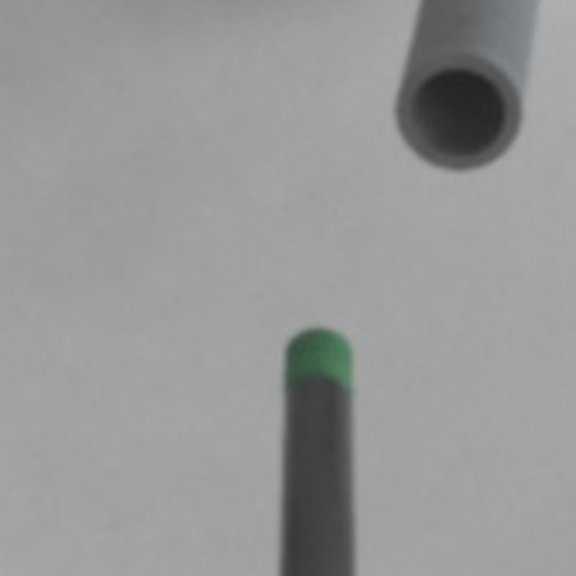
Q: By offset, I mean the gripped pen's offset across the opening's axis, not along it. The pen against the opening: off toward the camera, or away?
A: away

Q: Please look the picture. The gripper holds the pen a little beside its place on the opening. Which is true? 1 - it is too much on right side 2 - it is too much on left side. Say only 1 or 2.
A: 2

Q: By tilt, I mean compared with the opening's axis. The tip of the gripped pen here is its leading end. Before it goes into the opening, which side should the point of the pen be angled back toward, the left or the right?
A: It should be angled back toward the right.

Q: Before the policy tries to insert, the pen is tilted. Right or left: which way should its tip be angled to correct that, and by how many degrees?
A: Right, 8.5 degrees

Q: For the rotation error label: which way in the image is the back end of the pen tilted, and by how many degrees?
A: Right, 8.5°
